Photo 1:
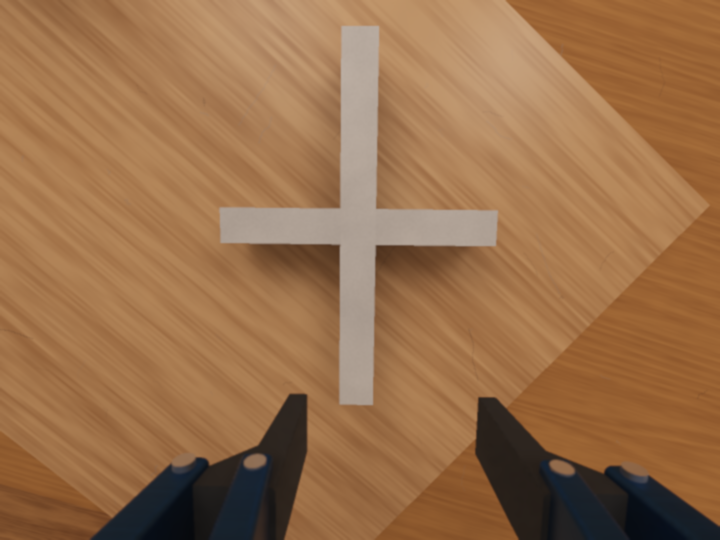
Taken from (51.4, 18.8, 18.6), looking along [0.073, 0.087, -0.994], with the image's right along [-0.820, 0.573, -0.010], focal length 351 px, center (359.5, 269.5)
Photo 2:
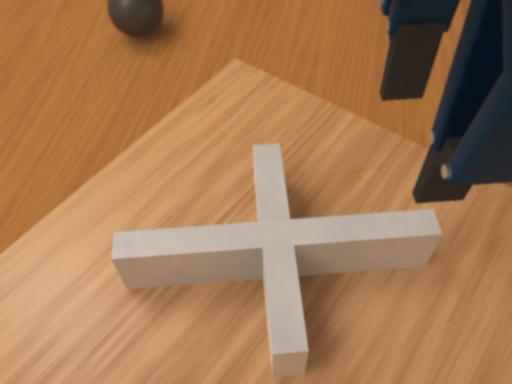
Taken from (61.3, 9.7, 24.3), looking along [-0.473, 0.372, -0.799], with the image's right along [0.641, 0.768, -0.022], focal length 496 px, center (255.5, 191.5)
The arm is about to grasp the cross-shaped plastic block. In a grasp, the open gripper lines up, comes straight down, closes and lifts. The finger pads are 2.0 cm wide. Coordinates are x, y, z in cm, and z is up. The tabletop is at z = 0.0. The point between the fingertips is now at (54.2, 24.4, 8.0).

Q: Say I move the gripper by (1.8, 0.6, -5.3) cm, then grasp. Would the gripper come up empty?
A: No
